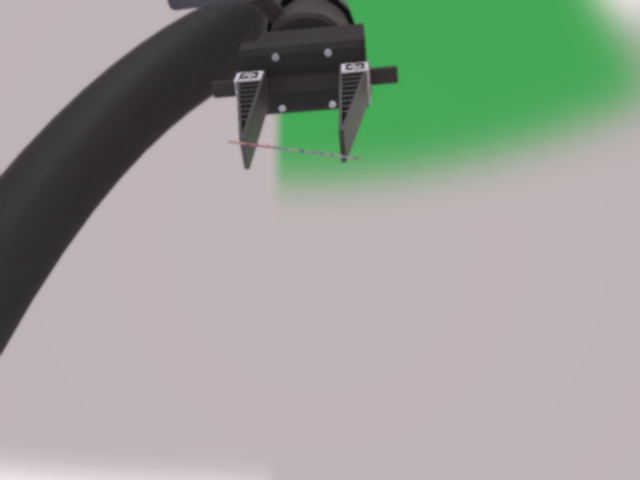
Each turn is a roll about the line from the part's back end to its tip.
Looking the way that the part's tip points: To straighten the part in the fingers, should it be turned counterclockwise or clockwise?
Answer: Clockwise

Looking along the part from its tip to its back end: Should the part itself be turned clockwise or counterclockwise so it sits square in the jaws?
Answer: Counterclockwise

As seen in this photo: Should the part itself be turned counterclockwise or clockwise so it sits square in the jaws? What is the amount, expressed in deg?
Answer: 12° counterclockwise
